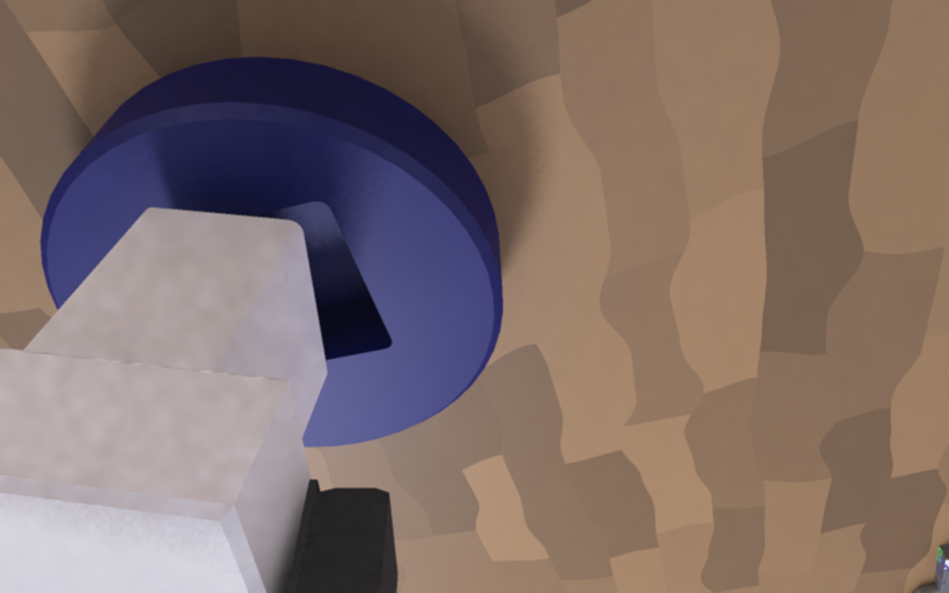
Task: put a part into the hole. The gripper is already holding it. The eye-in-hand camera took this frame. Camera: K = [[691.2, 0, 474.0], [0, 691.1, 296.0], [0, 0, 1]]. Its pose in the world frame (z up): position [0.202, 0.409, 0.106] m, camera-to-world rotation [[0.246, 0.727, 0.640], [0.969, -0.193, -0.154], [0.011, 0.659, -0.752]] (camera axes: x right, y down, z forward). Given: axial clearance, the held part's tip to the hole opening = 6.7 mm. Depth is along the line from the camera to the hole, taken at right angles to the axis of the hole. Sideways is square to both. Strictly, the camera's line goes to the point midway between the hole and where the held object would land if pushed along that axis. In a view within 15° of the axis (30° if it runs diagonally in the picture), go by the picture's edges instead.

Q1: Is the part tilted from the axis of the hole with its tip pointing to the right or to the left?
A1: Right

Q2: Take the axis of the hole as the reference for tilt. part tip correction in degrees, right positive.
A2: -7

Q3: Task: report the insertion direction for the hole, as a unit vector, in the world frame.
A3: [0.00, 0.00, -1.00]

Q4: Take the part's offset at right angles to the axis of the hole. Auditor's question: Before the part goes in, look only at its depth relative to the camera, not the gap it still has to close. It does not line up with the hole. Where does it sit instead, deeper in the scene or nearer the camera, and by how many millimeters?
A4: Nearer the camera, 1.6 mm

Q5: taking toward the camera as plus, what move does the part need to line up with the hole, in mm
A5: -1.6 mm
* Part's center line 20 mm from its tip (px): [187, 396]

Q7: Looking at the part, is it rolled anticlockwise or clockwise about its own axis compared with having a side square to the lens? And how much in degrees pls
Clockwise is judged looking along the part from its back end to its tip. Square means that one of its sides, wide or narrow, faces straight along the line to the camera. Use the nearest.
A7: 32° anticlockwise
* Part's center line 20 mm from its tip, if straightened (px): [207, 398]

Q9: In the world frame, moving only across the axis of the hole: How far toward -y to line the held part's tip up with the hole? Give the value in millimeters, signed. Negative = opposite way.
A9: -5.1

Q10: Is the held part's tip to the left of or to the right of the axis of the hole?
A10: Left

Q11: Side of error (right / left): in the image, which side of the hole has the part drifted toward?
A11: Left
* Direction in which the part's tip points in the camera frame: [0.13, -0.65, 0.75]
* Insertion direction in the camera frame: [-0.01, -0.66, 0.75]
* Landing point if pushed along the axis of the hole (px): [253, 273]
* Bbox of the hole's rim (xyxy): [182, 198, 395, 370]

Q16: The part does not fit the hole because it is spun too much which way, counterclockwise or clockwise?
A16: clockwise

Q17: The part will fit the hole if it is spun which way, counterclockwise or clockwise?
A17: counterclockwise
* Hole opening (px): [296, 293]

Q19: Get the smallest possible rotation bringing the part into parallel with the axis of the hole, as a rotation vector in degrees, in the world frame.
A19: [-8, 2, 0]
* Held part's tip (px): [243, 300]
